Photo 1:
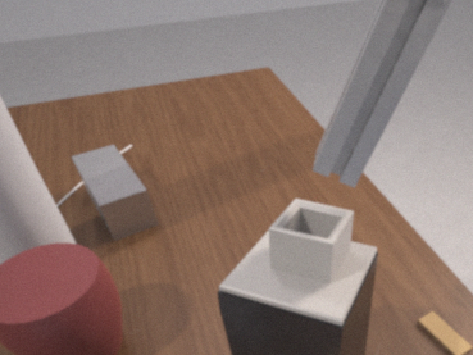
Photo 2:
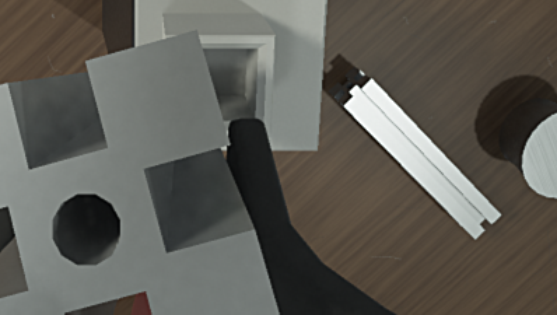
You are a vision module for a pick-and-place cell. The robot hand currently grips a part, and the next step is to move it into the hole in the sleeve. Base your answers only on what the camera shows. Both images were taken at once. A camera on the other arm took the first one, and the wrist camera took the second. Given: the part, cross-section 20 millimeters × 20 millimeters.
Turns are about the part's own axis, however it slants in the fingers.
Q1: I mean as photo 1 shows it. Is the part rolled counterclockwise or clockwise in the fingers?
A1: counterclockwise
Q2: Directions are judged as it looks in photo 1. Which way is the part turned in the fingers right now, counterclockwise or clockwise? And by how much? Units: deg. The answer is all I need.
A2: 15.5° counterclockwise
